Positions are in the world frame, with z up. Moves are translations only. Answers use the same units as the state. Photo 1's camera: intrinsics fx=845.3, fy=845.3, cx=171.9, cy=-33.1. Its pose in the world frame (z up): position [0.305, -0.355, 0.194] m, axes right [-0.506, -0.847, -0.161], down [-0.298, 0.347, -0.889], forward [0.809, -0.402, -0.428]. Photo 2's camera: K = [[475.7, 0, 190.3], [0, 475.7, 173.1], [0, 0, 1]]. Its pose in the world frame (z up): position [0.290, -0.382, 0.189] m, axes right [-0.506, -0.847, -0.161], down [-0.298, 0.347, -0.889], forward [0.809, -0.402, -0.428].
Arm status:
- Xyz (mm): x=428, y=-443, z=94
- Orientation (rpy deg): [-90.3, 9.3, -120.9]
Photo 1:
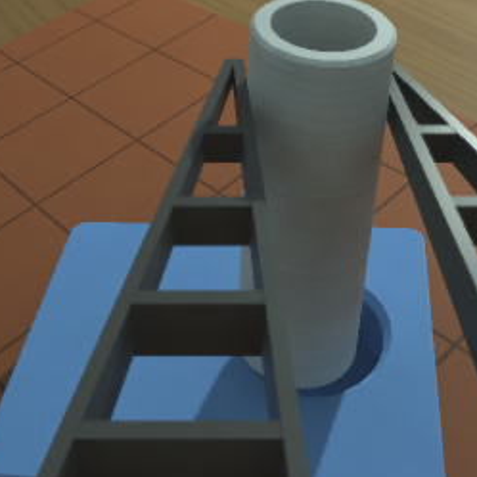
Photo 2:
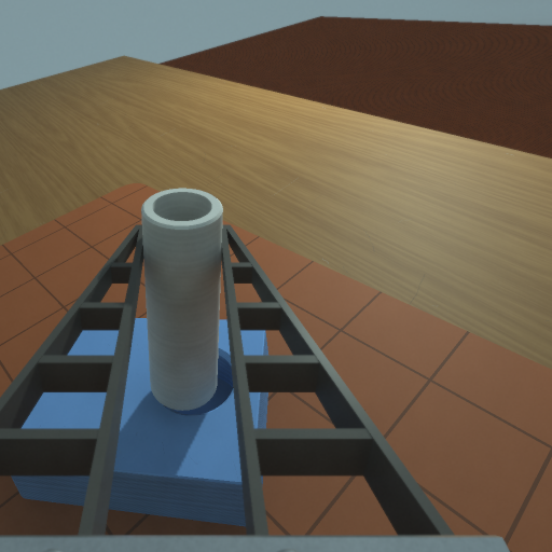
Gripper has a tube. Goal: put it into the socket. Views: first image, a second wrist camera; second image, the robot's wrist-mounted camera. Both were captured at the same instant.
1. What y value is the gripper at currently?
-443
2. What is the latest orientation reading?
[-90.3, 9.3, -120.9]
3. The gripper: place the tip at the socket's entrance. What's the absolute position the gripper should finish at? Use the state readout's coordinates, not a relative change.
x=430, y=-450, z=89
